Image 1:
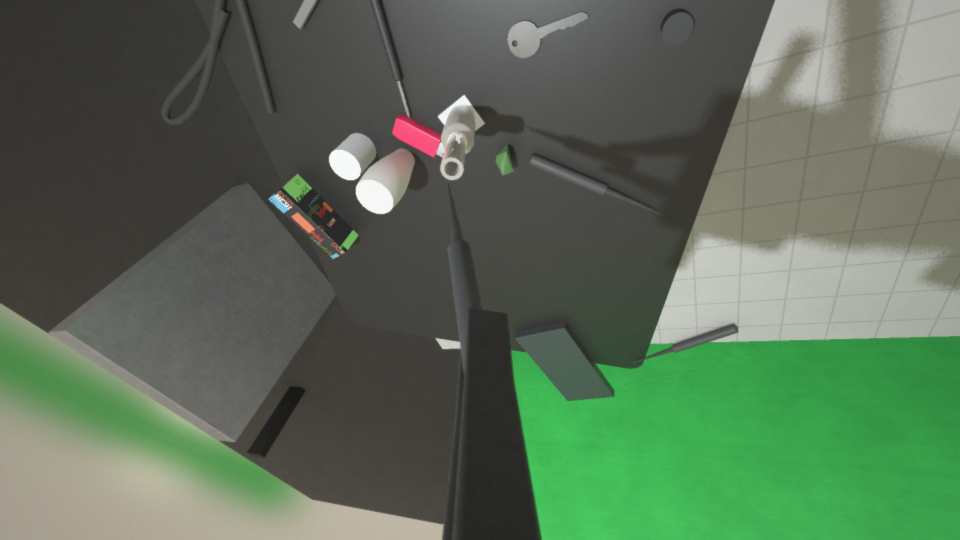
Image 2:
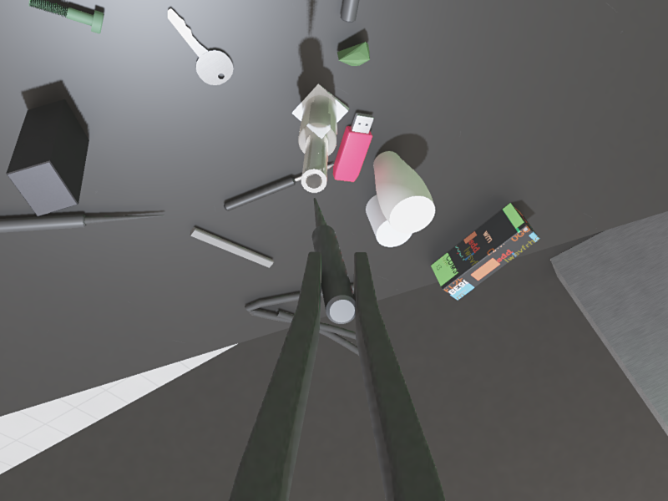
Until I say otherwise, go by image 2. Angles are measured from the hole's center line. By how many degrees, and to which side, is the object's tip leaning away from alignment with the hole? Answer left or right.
5.0 degrees, left
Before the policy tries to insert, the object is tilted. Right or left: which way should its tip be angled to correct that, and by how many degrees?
Right, 5.0 degrees
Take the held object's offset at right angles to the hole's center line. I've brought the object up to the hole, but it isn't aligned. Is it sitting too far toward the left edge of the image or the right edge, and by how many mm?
The right edge, 1 mm
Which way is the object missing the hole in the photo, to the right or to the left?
It's missing it to the right.
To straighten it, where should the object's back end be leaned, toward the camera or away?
It should be leaned away from the camera.
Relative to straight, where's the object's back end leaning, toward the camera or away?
It's leaning toward the camera.
